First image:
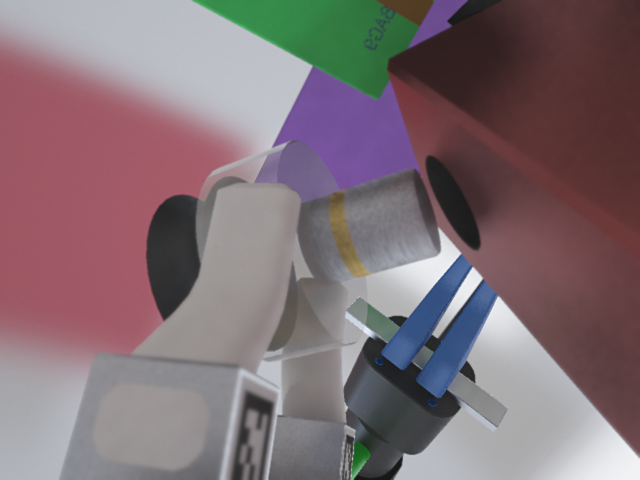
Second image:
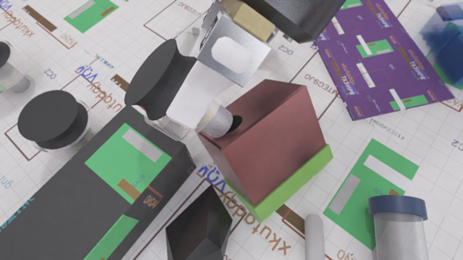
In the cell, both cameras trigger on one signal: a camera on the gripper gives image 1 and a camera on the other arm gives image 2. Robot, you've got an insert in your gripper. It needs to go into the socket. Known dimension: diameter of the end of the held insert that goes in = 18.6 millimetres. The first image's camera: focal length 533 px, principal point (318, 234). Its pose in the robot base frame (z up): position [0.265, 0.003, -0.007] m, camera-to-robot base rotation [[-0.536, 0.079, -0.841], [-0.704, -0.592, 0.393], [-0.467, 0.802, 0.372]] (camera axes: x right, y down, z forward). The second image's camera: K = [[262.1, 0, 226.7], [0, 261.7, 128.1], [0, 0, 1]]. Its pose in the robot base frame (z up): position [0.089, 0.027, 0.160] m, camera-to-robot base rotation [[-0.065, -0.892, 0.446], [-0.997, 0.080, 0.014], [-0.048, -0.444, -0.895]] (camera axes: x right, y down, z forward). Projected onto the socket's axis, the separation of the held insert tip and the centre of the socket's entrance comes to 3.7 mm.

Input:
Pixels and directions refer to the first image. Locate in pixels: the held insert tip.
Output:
(427, 210)
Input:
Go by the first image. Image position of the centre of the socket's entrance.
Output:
(451, 203)
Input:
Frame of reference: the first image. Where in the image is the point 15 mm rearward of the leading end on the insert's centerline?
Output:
(358, 231)
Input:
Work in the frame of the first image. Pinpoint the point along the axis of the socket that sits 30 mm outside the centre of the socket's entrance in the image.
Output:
(311, 274)
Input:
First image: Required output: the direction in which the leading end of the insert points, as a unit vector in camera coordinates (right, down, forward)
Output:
[0.90, -0.27, -0.34]
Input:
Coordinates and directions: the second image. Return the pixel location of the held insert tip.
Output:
(221, 125)
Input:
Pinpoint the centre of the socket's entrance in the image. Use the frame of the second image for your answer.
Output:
(227, 124)
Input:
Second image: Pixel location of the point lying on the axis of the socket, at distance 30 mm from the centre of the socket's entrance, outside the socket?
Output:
(205, 84)
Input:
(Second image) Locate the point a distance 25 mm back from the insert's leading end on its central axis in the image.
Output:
(191, 102)
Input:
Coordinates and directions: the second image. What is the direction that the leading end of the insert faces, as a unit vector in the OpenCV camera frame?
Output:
[0.65, 0.49, 0.58]
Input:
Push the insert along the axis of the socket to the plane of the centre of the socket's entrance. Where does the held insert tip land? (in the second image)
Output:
(224, 129)
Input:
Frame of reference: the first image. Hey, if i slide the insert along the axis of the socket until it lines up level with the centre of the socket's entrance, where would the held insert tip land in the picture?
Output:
(444, 202)
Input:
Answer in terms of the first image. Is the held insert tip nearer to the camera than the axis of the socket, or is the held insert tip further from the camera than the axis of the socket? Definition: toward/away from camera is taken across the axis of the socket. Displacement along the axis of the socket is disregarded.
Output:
further
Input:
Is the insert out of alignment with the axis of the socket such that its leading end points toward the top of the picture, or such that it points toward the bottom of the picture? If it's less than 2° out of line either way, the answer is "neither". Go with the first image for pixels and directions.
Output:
down
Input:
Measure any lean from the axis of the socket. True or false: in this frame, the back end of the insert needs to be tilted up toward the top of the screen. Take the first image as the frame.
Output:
False
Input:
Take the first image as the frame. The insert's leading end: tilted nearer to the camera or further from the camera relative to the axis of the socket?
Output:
nearer
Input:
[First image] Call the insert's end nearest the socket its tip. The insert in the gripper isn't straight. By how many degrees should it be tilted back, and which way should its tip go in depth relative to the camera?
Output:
19°, tip away from the camera
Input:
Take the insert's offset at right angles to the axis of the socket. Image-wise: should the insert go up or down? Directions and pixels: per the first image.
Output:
Down
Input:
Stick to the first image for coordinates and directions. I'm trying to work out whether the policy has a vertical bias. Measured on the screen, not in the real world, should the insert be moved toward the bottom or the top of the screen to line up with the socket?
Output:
Bottom
